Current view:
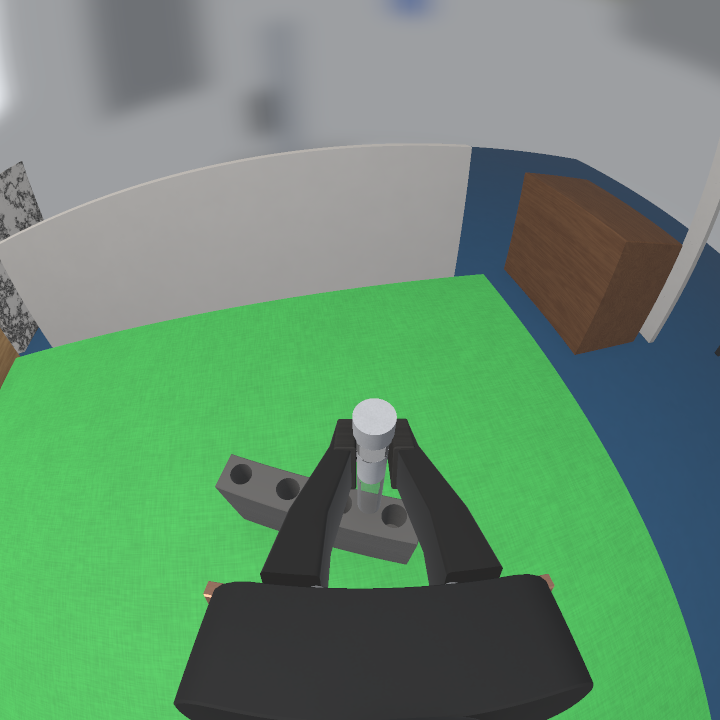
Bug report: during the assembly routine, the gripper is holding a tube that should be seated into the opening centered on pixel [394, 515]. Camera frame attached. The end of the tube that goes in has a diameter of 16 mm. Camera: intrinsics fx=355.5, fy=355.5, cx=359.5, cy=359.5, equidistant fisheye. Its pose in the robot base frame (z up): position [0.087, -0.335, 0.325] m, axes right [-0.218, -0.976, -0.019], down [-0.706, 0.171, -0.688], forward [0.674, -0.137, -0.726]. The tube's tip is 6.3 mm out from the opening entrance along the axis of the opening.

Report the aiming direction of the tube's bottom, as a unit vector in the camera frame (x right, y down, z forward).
[0.00, 0.68, 0.74]

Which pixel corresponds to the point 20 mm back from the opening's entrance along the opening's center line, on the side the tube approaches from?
(396, 506)

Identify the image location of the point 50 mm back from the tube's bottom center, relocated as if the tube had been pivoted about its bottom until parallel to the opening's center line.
(369, 474)

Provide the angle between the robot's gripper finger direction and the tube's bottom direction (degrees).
60°

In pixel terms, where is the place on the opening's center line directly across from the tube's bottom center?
(394, 513)

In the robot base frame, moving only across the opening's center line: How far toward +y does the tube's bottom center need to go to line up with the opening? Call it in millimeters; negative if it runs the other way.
-15.7

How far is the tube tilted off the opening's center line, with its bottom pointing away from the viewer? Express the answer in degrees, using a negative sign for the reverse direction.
1

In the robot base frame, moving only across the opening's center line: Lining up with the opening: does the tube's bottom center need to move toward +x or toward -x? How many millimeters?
-x, 11.2 mm

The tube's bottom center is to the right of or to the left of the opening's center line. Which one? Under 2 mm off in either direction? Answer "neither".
Left

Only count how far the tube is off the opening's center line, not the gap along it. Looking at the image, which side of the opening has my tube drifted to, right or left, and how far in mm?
Left, 18.6 mm

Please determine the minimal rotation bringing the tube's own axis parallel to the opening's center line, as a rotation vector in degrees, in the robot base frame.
[-1, 1, 0]

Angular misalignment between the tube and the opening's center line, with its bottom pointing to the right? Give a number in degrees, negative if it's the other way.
-1

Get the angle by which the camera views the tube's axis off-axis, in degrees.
20°

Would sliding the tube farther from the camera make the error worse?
Yes

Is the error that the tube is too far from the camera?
Yes

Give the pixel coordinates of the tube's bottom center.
(369, 503)

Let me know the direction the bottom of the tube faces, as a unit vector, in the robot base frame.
[0.02, 0.02, -1.00]

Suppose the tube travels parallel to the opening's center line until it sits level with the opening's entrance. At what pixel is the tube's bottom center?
(369, 506)
